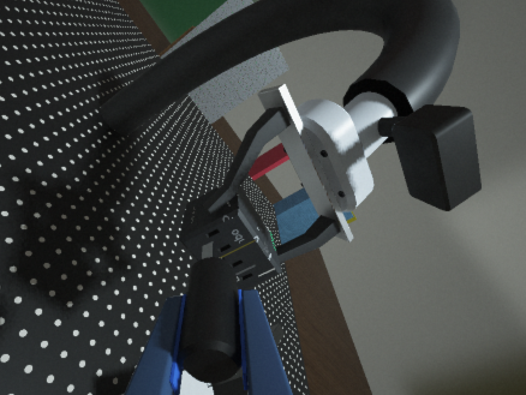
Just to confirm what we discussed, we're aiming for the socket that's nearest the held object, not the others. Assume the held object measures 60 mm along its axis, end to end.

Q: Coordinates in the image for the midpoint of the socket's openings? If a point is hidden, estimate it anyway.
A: (218, 241)

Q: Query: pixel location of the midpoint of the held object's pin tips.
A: (214, 252)

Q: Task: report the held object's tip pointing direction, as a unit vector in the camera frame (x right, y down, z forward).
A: [-0.09, -0.47, 0.88]

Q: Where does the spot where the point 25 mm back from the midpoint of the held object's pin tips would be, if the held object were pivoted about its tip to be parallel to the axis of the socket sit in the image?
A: (213, 288)

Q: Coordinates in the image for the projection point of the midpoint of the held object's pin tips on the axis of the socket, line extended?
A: (218, 250)

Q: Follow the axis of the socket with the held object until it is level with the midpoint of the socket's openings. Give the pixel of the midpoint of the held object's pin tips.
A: (214, 242)

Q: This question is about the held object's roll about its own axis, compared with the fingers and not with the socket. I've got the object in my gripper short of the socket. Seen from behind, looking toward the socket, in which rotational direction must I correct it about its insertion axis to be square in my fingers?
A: Clockwise

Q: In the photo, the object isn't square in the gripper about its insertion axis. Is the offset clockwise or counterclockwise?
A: Counterclockwise

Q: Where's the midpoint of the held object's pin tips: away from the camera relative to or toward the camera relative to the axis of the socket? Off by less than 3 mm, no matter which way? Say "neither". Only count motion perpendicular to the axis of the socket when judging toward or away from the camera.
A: neither

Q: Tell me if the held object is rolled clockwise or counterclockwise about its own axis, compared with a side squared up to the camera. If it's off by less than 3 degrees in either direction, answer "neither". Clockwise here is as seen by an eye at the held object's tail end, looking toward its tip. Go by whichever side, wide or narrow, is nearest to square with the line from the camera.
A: counterclockwise

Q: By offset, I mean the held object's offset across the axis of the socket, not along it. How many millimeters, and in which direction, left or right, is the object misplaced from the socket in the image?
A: 2.2 mm, left

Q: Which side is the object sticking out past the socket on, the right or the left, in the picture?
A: left
